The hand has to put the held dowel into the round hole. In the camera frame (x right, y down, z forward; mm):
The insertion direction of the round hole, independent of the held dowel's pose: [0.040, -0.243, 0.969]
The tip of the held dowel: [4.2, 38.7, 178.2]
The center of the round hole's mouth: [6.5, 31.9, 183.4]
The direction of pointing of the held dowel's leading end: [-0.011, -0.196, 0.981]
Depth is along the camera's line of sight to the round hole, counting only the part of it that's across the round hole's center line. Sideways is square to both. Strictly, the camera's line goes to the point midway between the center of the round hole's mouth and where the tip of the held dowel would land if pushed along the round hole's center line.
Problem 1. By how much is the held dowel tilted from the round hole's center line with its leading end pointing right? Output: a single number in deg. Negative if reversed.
-3
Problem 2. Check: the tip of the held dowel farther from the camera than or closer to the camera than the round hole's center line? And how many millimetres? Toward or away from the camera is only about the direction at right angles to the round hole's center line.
5.4 mm farther
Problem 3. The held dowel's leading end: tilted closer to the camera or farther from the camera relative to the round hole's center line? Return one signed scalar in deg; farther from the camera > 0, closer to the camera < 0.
3
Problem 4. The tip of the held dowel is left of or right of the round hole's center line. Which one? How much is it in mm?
1.9 mm left
